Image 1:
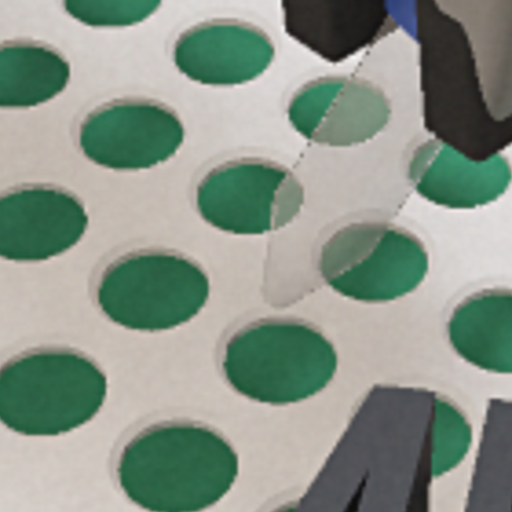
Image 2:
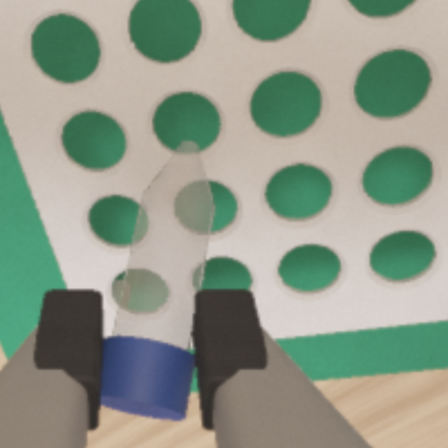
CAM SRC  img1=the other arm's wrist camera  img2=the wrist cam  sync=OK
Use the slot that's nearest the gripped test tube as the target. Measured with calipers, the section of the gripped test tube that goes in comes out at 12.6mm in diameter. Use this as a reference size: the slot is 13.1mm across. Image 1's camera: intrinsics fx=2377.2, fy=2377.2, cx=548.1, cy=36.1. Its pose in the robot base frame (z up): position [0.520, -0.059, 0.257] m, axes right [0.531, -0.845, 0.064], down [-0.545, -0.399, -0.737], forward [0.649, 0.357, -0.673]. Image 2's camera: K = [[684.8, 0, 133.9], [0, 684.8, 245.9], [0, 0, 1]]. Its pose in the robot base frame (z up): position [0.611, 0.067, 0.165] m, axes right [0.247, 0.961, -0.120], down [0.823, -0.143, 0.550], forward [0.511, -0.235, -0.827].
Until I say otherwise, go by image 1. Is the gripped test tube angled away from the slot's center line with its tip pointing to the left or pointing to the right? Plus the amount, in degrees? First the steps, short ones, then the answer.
Tip at (273, 300)
30 mm back along its center line: (409, 91)
If it were straight, that would be at (269, 110)
The difference has a component of 142.5 px to the right
At about 9.4 px/mm, that's 142.5 / 9.4 = 15.2 mm
Its rear end leans asin(15.2 / 30) = 30° that way, so its tip points to the left
Answer: 30° left

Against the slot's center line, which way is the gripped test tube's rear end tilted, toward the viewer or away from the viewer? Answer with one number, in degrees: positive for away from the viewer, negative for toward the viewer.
+18
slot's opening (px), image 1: (280, 353)
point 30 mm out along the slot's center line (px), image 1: (277, 170)
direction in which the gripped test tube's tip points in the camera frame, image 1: [-0.53, 0.79, 0.30]
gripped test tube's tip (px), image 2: (189, 146)
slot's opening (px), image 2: (186, 127)
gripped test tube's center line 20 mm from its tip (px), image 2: (169, 248)
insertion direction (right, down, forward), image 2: [0.12, -0.55, 0.83]
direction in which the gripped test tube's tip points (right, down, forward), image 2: [0.20, -0.91, 0.36]
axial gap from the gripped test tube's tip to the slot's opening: 8.2 mm
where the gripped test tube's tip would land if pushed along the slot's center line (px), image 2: (191, 127)
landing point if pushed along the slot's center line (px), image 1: (274, 347)
